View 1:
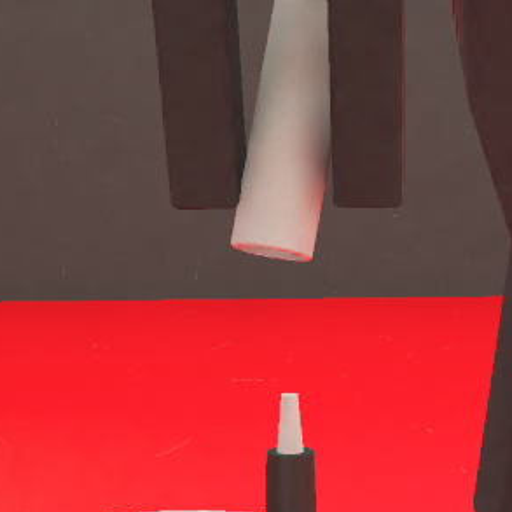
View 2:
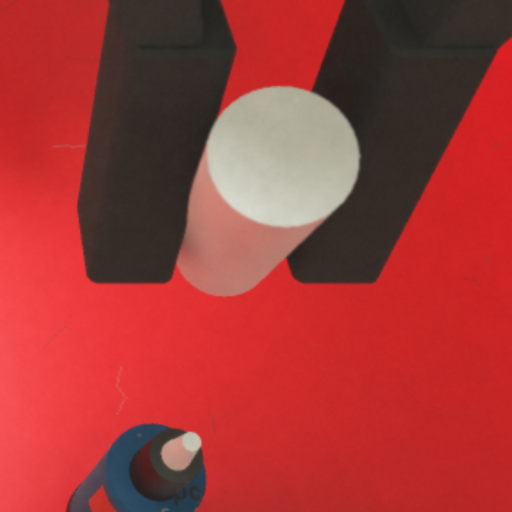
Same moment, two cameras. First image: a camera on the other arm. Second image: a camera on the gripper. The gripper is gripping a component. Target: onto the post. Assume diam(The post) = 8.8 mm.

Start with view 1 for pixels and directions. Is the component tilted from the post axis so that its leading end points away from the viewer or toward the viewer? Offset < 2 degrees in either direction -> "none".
Toward

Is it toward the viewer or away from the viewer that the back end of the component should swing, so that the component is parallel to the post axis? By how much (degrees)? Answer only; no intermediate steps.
Toward, 11 degrees

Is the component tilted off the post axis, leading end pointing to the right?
No

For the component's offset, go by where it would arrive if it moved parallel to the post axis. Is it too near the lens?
Yes
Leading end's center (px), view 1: [270, 252]
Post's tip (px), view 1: [289, 394]
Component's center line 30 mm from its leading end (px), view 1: [308, 45]
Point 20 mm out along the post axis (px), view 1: [287, 270]
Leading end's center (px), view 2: [222, 249]
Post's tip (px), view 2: [191, 441]
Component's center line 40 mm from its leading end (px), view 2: [273, 169]
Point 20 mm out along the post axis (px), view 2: [230, 406]
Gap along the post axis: 24.3 mm
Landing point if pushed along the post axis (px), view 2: [178, 313]
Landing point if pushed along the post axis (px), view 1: [273, 417]
